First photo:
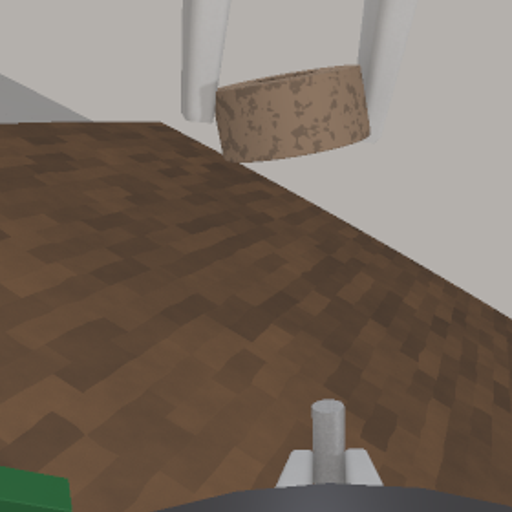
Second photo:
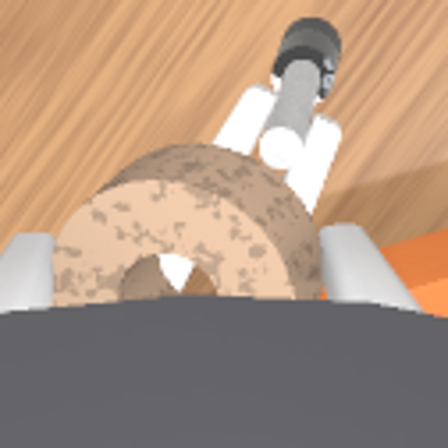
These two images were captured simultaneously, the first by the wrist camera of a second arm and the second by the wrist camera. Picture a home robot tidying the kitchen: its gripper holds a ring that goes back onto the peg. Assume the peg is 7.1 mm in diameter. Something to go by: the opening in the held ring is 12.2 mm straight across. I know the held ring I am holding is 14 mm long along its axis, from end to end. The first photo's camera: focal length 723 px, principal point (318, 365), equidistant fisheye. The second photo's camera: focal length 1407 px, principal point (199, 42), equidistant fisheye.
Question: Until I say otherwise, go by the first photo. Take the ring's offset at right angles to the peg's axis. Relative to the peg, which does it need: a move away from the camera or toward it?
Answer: toward

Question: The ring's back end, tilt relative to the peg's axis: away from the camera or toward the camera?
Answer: toward

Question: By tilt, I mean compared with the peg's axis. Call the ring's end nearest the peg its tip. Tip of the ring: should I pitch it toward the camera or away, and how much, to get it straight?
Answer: Toward, 5°

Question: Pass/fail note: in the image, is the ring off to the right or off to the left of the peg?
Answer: Off to the left

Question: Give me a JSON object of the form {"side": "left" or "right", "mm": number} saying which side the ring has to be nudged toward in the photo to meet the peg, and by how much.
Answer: {"side": "right", "mm": 5.1}

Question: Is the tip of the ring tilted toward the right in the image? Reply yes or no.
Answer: yes
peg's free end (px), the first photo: (328, 406)
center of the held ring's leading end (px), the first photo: (297, 145)
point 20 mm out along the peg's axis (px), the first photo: (326, 318)
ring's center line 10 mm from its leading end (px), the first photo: (288, 96)
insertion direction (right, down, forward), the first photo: [0.02, 0.93, 0.36]
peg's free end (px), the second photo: (280, 148)
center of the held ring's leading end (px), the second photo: (206, 257)
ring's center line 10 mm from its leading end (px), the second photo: (180, 289)
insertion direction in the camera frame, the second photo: [0.14, -0.23, 0.96]
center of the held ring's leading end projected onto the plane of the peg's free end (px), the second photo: (255, 127)
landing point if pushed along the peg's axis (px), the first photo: (304, 403)
